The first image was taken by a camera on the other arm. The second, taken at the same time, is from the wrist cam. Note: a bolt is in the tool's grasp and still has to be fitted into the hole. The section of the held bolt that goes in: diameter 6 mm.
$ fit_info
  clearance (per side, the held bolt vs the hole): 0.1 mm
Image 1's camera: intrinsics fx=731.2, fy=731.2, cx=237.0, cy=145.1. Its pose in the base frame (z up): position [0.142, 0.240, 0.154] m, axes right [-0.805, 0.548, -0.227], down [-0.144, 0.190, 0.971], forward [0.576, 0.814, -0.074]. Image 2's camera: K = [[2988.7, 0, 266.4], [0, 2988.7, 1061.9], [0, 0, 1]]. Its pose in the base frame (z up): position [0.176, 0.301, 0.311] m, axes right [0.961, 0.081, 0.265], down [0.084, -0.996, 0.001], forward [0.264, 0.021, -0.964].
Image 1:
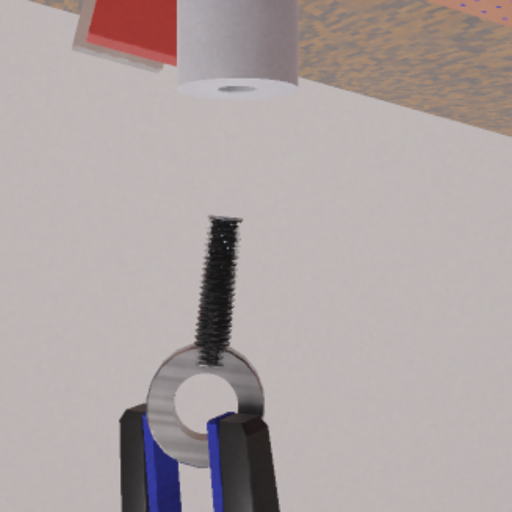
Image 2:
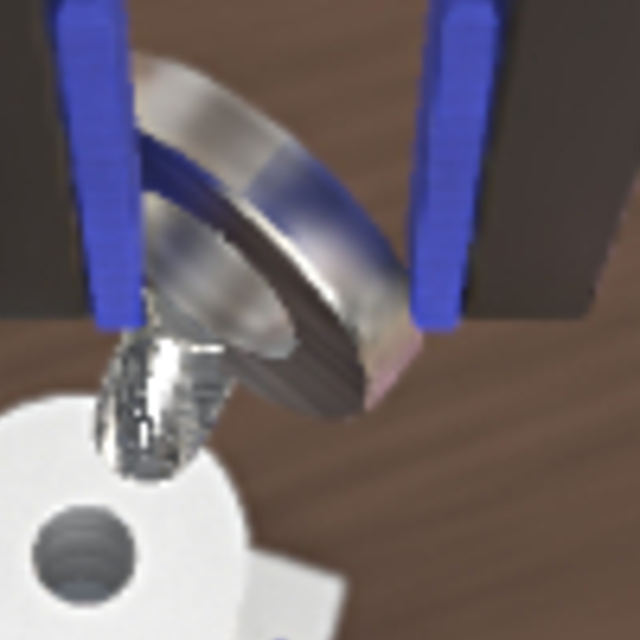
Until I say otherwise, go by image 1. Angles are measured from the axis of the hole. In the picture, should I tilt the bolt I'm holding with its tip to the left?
Yes

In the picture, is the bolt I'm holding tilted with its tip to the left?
No

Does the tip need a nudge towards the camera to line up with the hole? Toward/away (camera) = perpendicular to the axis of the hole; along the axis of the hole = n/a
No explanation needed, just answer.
yes

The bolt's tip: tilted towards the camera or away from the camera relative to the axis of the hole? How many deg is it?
1 deg towards

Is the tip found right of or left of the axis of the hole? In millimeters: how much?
1.9 mm left

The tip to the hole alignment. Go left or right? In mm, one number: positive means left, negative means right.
-1.9
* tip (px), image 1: (225,216)
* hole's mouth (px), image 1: (237,89)
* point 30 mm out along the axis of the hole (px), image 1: (237,280)
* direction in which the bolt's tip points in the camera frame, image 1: [0.10, -0.99, 0.09]
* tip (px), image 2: (146,430)
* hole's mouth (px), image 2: (84,554)
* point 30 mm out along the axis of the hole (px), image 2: (92,377)
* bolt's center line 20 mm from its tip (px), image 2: (198,312)
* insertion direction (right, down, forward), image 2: [-0.07, 0.12, 0.99]
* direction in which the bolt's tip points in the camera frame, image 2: [-0.16, 0.07, 0.98]
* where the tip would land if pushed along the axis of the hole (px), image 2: (135,543)
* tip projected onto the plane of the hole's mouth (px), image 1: (225,92)

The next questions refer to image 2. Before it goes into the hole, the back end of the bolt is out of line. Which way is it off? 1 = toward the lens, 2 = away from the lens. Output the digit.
1

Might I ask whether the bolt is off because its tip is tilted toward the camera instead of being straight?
No
